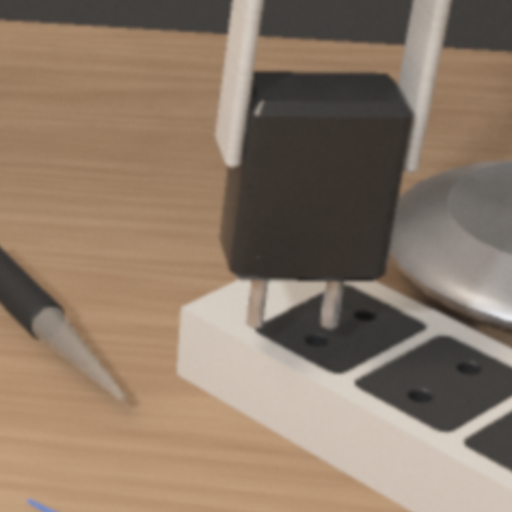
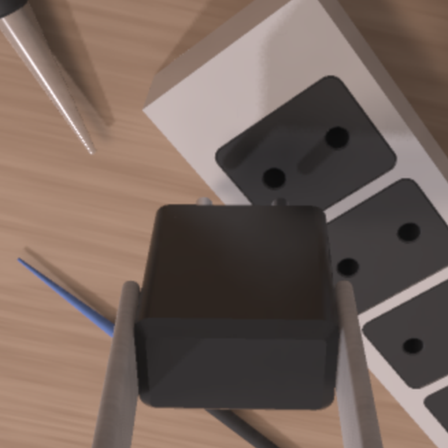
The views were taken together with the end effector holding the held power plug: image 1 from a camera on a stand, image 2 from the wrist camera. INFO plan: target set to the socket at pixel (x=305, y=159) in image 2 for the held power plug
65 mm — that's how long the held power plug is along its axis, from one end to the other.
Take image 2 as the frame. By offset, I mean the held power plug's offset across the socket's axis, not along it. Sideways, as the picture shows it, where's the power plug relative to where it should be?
Too far left

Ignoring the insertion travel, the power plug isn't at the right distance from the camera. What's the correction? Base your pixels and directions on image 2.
Bring it closer to the camera.

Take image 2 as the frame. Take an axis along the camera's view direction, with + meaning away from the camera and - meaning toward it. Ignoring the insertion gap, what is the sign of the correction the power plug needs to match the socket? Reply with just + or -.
-

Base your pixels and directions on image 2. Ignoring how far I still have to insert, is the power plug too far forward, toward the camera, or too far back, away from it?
It's too far back.

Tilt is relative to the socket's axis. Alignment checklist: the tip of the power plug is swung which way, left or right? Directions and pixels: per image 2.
left

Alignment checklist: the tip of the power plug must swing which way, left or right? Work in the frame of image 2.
right

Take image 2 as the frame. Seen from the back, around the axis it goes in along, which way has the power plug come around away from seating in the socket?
Clockwise

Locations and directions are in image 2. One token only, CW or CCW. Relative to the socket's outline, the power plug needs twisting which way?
CCW
